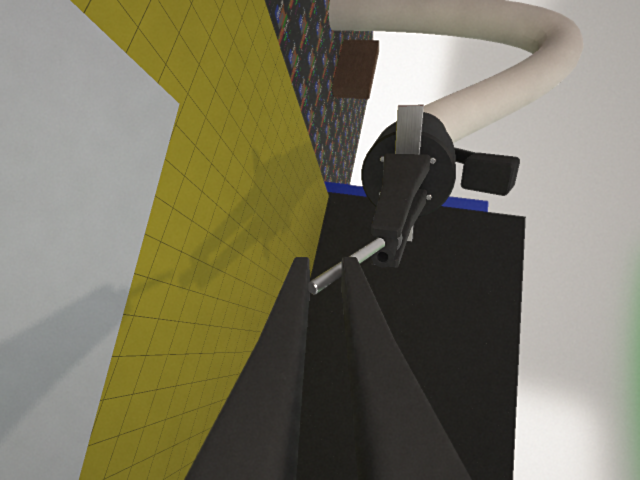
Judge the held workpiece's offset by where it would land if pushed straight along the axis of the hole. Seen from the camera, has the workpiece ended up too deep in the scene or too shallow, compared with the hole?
Too shallow
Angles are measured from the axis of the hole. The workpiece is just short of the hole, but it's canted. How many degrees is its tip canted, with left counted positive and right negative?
-18°
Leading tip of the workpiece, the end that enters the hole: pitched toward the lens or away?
Toward the lens
